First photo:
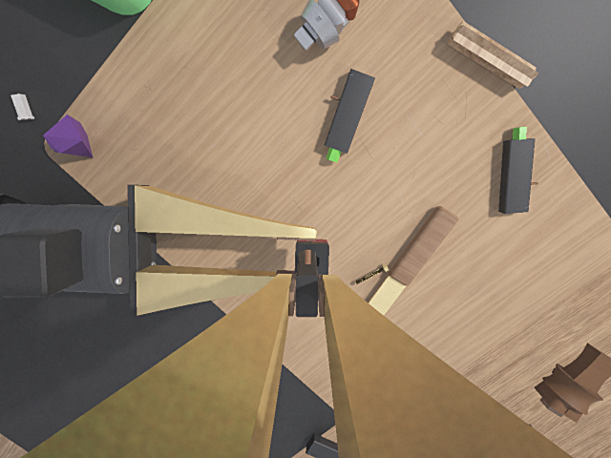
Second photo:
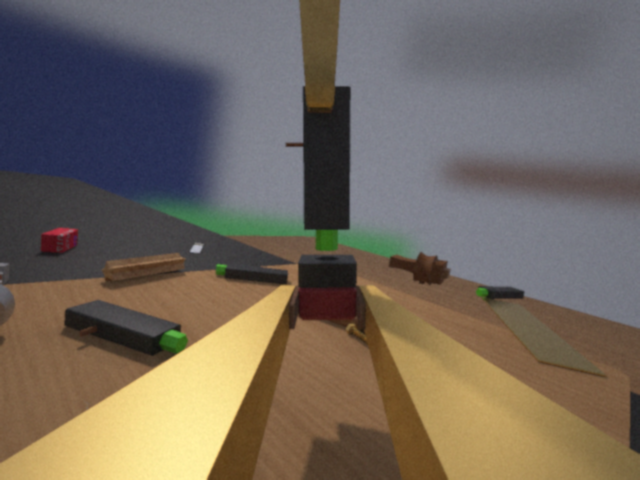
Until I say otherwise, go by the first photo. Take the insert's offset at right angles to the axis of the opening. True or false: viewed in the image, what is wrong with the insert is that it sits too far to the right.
False
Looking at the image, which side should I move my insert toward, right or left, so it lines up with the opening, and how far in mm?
Right, 3 mm
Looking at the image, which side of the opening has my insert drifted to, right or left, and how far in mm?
Left, 3 mm
